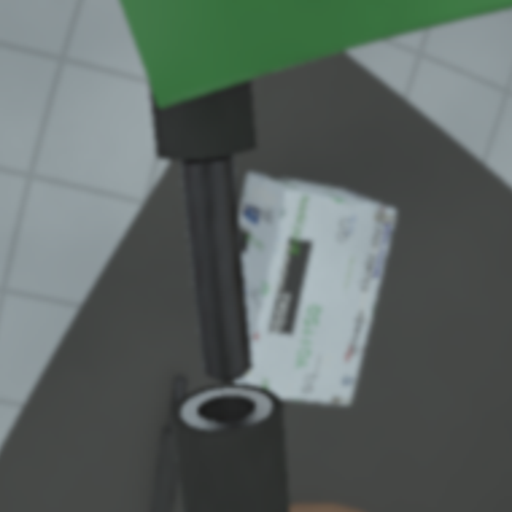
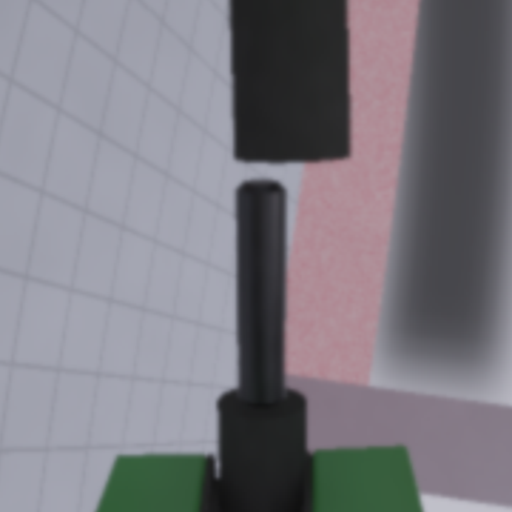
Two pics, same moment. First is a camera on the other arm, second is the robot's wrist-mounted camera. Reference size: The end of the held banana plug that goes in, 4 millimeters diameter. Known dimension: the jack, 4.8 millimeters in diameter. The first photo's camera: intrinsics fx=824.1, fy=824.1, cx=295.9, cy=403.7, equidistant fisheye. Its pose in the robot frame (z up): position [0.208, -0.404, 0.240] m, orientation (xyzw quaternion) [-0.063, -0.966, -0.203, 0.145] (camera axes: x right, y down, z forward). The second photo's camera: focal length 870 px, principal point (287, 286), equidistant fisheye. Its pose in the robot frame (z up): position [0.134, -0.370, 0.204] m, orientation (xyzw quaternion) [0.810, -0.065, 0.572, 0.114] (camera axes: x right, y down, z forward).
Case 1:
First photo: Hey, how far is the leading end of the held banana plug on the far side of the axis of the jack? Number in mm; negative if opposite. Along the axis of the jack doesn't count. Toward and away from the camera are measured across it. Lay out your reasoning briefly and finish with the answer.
The first photo: leading end at (228, 374), jack at (226, 408)
The second photo: leading end at (261, 181), jack at (292, 157)
Let g be the gap along the axis, d the offset away from the first photo's camera, and s the offset to the right in the first photo
s ≈ 0.4 mm
In the first photo it looks 2.7 mm out along the axis: 0.89 g + 0.46 d = 2.7
In the second photo it looks -2.5 mm across the axis (right is positive): -0.99 d - 0.14 s = -2.5
Solving: g = 1.8 mm, d = 2.5 mm
Final answer: 2.5
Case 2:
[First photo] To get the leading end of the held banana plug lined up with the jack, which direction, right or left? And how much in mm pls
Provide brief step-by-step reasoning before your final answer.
Leading end at (228, 374), jack at (226, 408)
Gap along the axis ≈ 1.8 mm
Pushed straight in, it lands at (230, 394)
Its miss has a component of 5.4 px right
Scale that way ≈ 12.48 px/mm
Offset = 5.4 / 12.48 = 0.4 mm
Final answer: 0.4 mm left
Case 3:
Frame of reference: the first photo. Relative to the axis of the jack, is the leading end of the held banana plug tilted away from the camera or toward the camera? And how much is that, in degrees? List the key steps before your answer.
Leading end at (228, 374)
20 mm back along its center line: (203, 124)
If it were straight, that would be at (207, 125)
The difference has a component of 1.2 px away from the camera
At about 1.75 px/mm, that's 1.2 / 1.75 = 0.7 mm
Its tail end leans asin(0.7 / 20) = 2° that way, so its leading end points toward the camera
Final answer: 2° toward
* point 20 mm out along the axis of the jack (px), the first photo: (204, 155)
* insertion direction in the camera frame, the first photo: [0.05, 0.89, 0.46]
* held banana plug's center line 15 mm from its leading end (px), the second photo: (261, 366)
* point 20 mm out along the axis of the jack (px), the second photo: (298, 404)
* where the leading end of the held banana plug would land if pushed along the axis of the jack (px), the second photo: (260, 158)
